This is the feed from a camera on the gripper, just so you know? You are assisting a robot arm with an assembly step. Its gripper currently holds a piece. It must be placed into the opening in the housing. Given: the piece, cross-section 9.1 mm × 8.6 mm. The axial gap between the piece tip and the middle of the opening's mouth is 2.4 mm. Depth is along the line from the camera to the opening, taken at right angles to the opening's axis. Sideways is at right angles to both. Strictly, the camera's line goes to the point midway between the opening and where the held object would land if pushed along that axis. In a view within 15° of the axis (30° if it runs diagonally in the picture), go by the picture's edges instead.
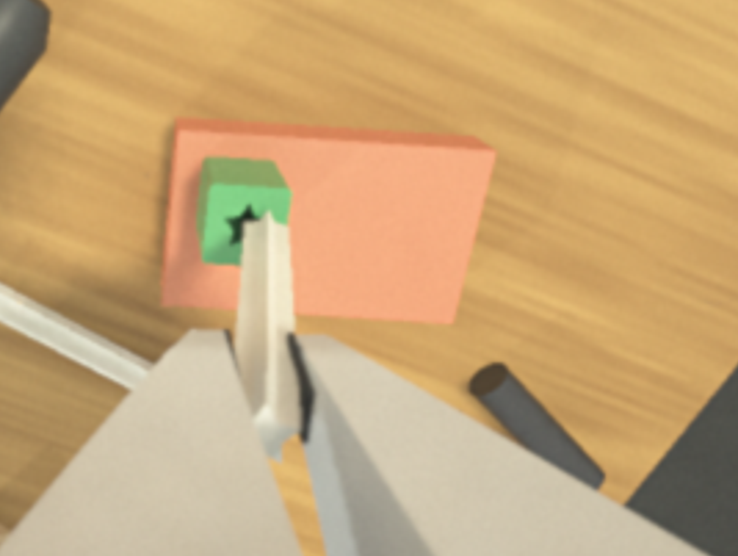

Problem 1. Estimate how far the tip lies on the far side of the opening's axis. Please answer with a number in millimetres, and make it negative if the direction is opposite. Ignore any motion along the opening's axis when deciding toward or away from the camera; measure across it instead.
2

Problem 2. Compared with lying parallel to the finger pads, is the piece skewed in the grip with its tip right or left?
right

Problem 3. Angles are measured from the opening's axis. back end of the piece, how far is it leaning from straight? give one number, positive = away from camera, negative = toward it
-3°

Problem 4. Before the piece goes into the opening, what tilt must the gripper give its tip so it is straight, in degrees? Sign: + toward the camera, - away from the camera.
+3°

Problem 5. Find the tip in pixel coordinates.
[265, 231]

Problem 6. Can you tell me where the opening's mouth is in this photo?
[246, 227]

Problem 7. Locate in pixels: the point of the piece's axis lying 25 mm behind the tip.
[265, 274]

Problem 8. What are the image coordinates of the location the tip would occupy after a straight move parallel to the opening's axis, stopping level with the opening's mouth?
[264, 227]

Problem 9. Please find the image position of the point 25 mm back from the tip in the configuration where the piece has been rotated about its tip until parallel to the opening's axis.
[283, 275]
